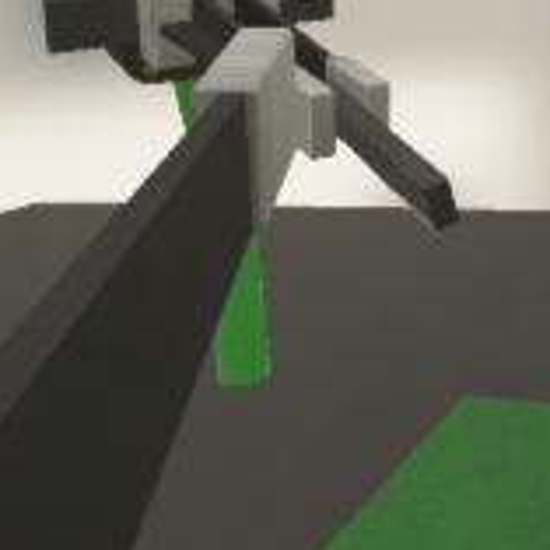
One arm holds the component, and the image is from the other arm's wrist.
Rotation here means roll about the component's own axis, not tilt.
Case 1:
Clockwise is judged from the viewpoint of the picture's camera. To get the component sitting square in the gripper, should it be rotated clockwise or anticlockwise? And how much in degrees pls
15° clockwise
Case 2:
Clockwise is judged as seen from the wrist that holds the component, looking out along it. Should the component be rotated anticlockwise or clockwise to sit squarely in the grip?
Anticlockwise
